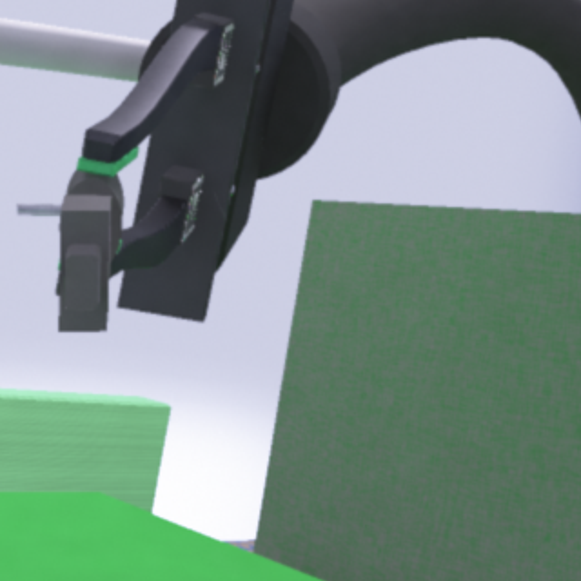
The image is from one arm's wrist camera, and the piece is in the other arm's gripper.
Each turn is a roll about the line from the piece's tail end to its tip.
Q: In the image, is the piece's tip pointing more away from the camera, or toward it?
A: Toward
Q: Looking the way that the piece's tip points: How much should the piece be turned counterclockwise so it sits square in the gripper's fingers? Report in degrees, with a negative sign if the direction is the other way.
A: +8.4
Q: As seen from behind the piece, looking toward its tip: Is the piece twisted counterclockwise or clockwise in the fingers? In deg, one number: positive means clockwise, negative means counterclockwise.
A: +8.4
